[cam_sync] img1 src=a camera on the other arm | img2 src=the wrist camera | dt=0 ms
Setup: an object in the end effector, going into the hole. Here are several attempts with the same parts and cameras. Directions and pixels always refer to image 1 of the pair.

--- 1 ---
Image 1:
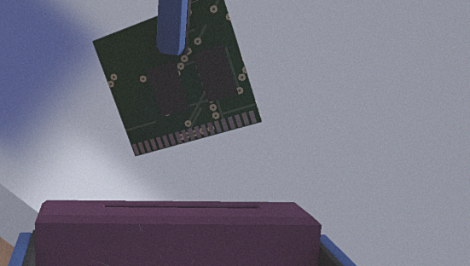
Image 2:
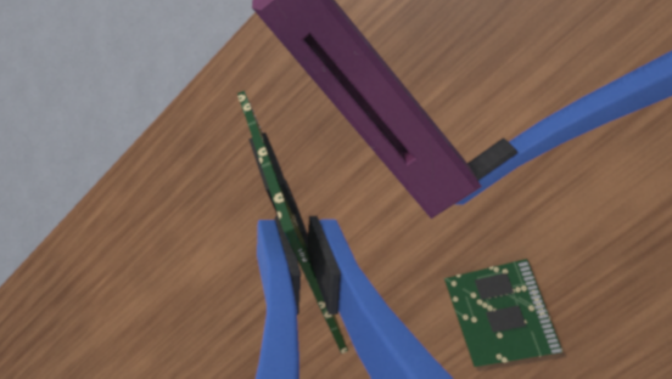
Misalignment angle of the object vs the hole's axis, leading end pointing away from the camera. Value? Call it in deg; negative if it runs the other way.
4.6
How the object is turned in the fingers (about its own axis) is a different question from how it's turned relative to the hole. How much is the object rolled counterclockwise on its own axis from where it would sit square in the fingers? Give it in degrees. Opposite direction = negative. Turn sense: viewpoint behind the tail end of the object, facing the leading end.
21.5
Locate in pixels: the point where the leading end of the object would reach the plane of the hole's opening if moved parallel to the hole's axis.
(193, 183)

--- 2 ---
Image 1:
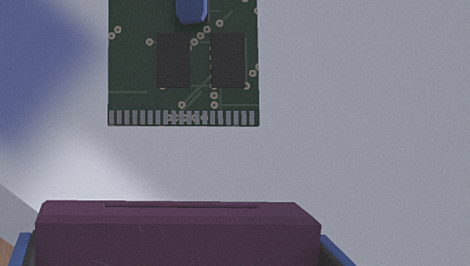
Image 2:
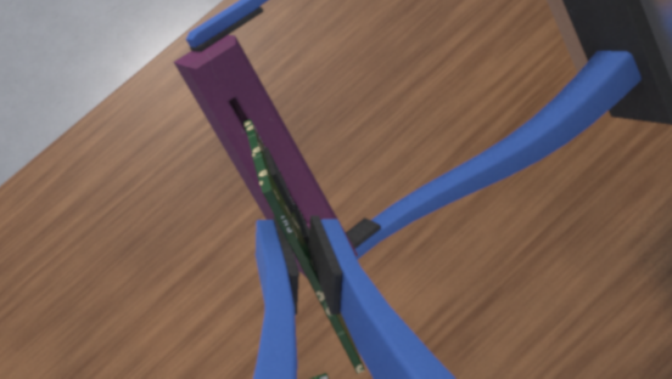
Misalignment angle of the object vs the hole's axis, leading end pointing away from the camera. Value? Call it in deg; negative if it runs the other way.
-16.0
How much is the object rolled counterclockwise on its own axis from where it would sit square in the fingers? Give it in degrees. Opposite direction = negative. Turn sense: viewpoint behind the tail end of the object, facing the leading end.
27.1
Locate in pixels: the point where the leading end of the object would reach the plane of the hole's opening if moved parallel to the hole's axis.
(179, 200)
